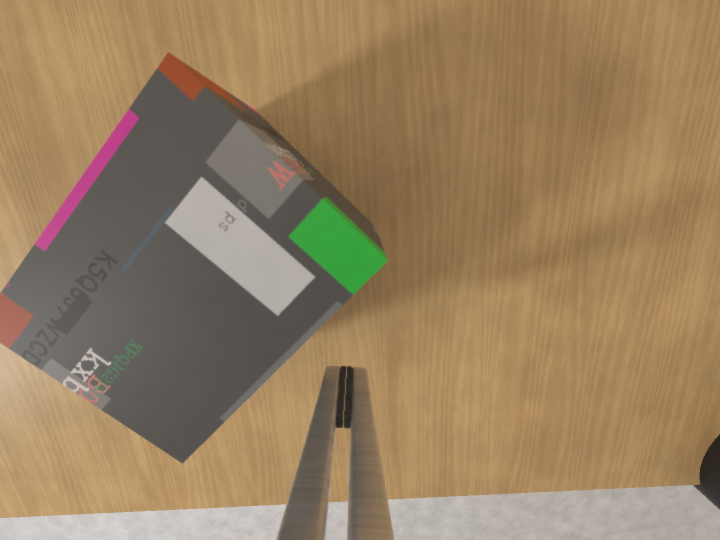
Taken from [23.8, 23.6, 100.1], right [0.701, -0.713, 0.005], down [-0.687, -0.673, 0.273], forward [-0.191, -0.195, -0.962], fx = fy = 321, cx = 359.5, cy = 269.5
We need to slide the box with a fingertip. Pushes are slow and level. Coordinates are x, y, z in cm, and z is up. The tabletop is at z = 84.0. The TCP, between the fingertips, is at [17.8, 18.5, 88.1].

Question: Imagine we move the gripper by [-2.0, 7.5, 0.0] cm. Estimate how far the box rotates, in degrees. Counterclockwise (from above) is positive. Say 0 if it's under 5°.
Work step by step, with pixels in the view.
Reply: The push goes from [346, 371] to [174, 285].
In the view, it goes mostly left.
The center of mass is at [223, 265]. Projected to the push's height, it's at [217, 268].
The push's line passes below the center of mass.
Pushing left, below the center of mass, turns it clockwise.
Answer: -38
